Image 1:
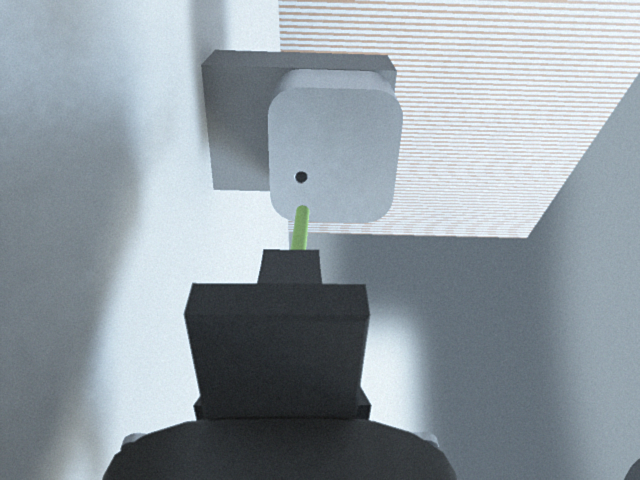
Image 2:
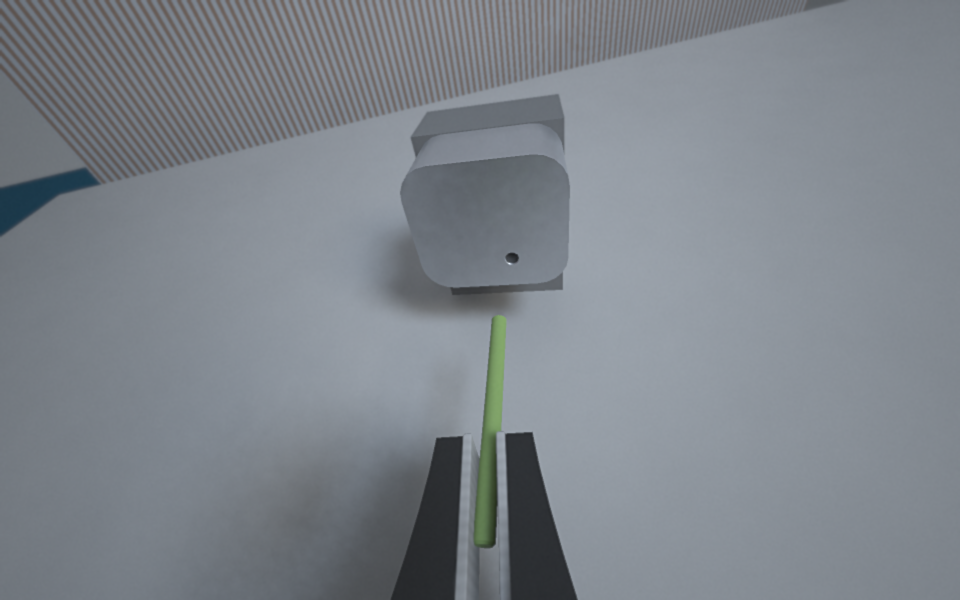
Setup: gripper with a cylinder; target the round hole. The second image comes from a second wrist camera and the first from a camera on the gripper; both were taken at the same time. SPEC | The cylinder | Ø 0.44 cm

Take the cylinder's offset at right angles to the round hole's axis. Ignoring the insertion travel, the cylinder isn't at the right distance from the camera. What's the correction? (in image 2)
Move it farther from the camera.

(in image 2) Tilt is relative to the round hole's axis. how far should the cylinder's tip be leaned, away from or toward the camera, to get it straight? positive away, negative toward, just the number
+1.7°

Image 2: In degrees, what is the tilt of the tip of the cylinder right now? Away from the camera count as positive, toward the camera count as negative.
-1.7°

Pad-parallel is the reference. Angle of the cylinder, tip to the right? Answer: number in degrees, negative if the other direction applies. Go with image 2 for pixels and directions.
4.7

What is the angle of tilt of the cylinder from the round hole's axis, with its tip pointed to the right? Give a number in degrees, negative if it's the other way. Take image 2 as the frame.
-0.3

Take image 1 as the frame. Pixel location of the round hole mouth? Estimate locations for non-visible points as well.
[301, 177]

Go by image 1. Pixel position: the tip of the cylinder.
[302, 210]

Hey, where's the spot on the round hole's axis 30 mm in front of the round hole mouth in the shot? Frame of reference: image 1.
[298, 216]

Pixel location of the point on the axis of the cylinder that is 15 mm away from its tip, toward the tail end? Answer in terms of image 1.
[299, 234]

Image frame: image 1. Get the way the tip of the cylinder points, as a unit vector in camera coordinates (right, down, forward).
[0.03, -0.53, 0.84]

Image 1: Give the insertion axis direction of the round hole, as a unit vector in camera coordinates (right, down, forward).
[0.00, -0.53, 0.84]

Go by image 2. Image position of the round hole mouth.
[512, 258]

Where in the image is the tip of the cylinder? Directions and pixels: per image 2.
[499, 319]

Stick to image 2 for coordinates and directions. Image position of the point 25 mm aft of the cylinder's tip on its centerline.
[494, 395]

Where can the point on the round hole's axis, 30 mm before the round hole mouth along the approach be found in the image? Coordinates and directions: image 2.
[509, 319]

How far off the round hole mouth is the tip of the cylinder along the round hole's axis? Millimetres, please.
31.0 mm

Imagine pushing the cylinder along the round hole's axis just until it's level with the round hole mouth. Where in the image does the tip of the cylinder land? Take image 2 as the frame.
[503, 255]

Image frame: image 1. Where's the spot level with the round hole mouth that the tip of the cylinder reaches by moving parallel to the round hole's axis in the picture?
[305, 170]
